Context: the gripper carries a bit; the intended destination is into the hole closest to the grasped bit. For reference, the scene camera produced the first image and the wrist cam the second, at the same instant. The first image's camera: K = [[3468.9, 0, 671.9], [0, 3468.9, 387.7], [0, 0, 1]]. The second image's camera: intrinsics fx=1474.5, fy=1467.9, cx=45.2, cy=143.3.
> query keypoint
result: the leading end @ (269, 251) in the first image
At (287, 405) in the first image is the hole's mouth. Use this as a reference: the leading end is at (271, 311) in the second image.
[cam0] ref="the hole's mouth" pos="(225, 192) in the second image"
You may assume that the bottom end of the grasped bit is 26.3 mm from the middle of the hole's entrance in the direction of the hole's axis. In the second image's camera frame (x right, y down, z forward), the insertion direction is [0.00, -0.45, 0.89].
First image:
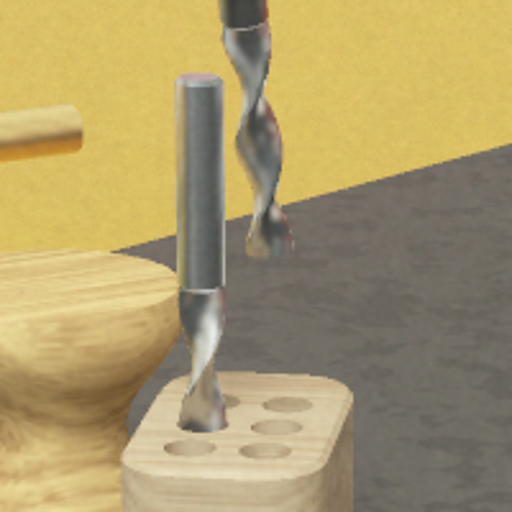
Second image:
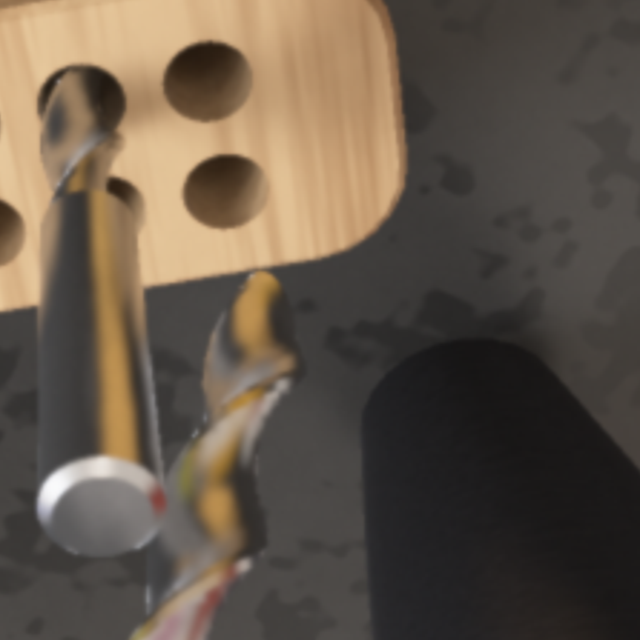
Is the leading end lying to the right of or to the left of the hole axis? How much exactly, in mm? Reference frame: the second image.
Right, 1.5 mm

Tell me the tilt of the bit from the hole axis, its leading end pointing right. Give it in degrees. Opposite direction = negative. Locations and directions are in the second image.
16

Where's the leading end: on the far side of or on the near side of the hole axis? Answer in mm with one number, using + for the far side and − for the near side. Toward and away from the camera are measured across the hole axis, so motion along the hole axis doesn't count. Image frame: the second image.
-3.0

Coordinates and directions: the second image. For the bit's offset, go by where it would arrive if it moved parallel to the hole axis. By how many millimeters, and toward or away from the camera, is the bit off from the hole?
3.0 mm toward the camera.
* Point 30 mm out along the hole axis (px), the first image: (287, 232)
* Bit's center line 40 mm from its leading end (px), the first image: (246, 37)
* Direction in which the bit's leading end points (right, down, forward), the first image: [0.03, 0.83, 0.55]
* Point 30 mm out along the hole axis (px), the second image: (266, 370)
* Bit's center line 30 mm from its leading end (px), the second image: (201, 559)
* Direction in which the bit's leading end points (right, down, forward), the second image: [0.28, -0.44, 0.85]
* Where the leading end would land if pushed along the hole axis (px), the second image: (234, 163)
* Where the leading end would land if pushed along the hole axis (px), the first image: (270, 401)
